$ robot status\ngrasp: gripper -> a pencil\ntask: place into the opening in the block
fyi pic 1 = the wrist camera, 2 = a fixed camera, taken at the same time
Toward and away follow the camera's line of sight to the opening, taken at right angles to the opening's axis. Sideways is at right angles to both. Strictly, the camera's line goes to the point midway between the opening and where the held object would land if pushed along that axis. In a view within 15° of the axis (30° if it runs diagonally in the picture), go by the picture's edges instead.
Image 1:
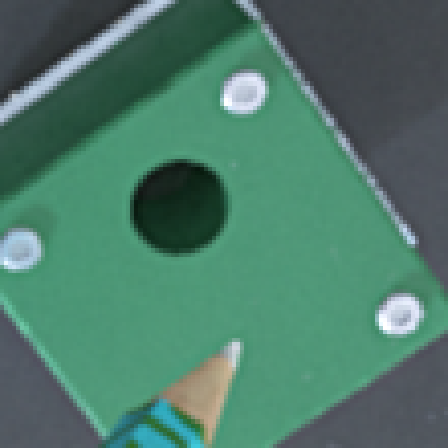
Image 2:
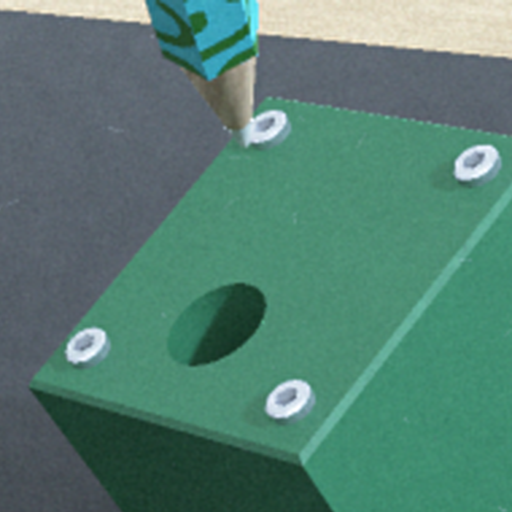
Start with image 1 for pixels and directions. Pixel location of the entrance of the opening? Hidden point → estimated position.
(179, 207)

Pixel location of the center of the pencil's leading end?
(236, 345)

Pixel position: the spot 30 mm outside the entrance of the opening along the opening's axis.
(223, 292)

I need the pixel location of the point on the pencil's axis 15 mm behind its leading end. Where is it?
(185, 414)

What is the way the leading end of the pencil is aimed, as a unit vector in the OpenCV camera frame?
[0.47, -0.42, 0.77]

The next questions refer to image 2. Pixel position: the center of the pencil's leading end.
(244, 142)

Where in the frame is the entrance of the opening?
(216, 324)

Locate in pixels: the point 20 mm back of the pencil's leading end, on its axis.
(212, 34)

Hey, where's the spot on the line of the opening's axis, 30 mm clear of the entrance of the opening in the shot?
(64, 95)

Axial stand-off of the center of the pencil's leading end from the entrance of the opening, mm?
13.5 mm

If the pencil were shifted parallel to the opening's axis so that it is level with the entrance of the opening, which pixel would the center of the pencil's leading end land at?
(306, 243)

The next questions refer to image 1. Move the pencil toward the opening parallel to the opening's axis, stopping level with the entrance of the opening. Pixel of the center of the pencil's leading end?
(216, 304)

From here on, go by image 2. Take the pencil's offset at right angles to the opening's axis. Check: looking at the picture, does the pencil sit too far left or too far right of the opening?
Too far right

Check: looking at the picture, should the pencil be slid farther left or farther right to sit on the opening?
Farther left

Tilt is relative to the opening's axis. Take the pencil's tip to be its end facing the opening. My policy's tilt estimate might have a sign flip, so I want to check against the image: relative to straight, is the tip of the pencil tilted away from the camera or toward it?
The tip is tilted away from the camera.

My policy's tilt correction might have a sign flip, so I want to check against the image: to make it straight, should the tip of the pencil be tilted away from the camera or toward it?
The tip should be tilted toward the camera.

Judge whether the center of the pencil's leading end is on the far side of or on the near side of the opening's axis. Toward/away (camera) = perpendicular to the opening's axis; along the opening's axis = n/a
far side

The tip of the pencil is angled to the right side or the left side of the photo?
It is angled to the left side.

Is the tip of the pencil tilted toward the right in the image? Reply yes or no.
no

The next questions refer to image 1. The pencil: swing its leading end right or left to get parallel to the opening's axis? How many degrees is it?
left, 30°

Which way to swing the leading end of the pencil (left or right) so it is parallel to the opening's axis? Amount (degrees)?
left, 30°
